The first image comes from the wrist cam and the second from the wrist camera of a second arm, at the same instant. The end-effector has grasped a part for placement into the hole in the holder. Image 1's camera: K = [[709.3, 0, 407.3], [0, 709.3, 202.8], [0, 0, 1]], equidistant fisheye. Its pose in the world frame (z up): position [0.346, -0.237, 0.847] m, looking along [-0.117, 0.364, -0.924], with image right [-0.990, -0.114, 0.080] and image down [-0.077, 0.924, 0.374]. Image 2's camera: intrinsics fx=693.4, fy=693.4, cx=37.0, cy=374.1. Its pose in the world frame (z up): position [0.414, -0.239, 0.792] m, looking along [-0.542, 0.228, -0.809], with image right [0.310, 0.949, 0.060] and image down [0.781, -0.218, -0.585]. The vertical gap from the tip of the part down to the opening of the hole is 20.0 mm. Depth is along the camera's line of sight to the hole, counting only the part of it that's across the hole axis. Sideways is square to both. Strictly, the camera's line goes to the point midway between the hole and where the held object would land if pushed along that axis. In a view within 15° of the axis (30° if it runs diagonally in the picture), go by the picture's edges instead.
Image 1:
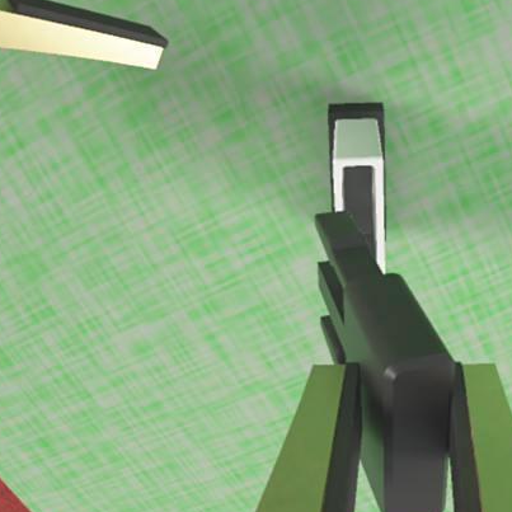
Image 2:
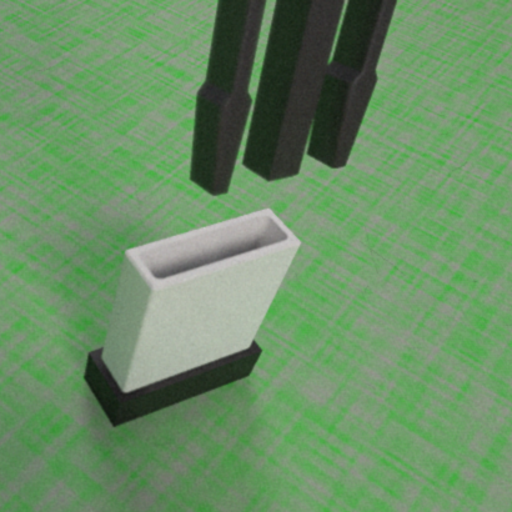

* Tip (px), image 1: (333, 271)
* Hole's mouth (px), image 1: (360, 228)
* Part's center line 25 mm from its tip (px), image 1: (368, 346)
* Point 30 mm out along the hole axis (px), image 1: (363, 296)
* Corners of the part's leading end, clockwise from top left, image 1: (314, 213), (348, 209), (351, 322), (320, 327)
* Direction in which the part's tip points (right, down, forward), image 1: [-0.31, -0.40, 0.86]
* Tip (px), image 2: (269, 172)
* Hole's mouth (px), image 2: (214, 245)
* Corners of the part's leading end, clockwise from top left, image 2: (187, 178), (318, 150), (347, 166), (213, 196)
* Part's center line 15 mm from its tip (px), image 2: (293, 69)
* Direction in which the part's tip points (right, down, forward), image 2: [-0.01, 0.76, 0.65]
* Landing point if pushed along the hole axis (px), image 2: (231, 266)
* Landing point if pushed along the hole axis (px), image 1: (335, 228)
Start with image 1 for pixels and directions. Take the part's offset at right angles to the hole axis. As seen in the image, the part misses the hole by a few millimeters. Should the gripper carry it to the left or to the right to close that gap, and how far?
To the right, 5 mm
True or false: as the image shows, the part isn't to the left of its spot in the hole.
False
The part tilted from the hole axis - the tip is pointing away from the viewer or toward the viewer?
Toward
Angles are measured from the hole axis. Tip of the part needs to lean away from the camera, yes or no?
Yes
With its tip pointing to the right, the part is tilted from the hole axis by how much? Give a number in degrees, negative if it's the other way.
-13
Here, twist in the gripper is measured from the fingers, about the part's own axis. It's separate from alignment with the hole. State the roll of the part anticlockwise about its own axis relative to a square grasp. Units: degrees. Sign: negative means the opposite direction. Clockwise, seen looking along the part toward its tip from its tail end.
-1
